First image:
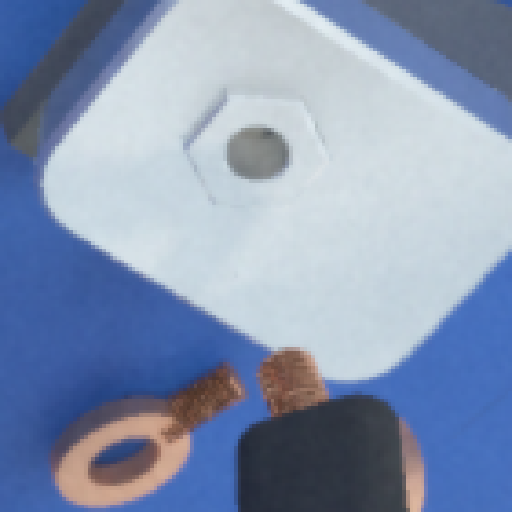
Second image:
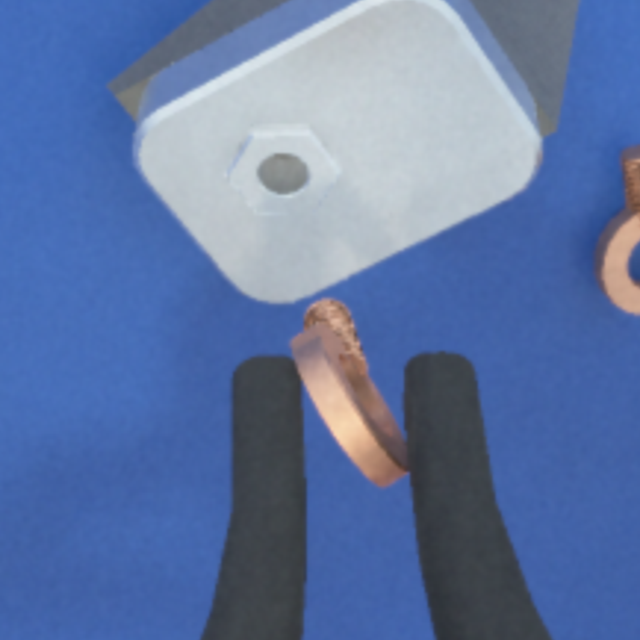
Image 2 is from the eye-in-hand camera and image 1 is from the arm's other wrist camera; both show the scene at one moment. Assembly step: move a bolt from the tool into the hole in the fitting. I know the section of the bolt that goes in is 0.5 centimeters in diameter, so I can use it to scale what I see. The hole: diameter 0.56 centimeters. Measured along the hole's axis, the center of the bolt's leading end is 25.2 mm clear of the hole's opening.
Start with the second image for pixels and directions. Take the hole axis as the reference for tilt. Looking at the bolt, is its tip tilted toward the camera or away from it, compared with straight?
away
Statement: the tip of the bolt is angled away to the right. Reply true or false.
false
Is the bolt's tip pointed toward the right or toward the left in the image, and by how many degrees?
Toward the left, 8°
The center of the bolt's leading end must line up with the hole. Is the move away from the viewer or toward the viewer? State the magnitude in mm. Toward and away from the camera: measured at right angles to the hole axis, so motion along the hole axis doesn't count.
0 mm
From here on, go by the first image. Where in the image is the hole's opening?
(256, 155)
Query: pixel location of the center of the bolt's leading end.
(285, 369)
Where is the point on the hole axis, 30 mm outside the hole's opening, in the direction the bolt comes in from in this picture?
(265, 360)
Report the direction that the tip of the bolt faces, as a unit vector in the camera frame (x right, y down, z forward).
[-0.24, -0.57, 0.79]
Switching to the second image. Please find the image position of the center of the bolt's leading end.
(326, 319)
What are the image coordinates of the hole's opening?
(283, 175)
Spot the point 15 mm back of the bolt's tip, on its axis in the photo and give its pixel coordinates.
(350, 398)
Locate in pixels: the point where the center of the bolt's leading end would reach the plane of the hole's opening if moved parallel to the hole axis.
(326, 175)
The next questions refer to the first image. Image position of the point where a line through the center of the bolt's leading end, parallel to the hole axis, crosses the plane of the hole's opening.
(276, 198)
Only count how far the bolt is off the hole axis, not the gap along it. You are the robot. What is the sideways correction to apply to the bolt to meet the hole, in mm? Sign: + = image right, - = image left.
-2 mm
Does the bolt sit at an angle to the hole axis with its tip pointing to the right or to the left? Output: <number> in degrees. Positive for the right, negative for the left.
-12
